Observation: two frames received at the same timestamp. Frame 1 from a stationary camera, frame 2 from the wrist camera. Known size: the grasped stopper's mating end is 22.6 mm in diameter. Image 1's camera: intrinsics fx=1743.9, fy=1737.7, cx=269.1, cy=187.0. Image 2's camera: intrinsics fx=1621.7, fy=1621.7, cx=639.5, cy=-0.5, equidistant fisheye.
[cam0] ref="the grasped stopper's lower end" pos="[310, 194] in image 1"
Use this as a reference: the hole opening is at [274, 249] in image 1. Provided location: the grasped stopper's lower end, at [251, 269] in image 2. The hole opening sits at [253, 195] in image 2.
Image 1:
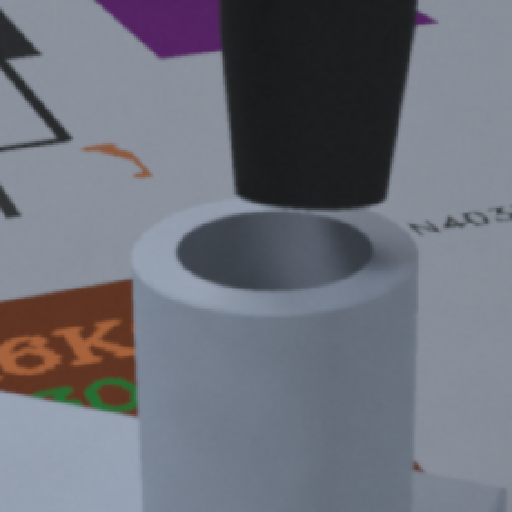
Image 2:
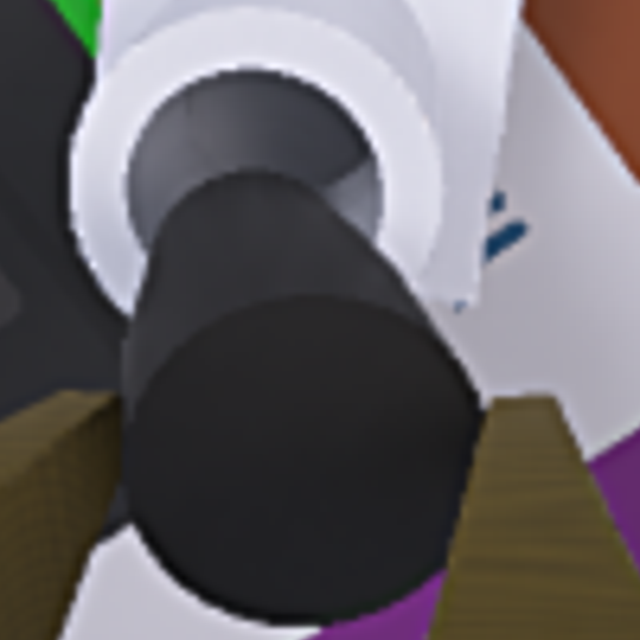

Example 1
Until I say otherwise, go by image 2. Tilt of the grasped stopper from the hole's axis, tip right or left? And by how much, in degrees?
left, 10°
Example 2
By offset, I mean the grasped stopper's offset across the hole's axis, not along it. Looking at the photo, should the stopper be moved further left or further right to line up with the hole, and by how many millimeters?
Further left, 2 mm
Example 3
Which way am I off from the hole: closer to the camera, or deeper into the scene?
Deeper into the scene.
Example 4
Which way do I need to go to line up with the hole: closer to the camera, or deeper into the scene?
Closer to the camera.
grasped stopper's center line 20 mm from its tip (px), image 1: [316, 24]
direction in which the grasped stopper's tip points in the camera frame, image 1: [-0.03, 0.98, 0.21]
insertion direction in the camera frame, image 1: [0.01, 0.93, 0.38]
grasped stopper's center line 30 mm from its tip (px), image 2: [291, 410]
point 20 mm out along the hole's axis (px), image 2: [230, 270]
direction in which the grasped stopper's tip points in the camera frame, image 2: [-0.31, -0.17, 0.93]
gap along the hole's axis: 7 mm
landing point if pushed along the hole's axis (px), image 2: [259, 242]
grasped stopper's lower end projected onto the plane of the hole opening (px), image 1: [311, 251]
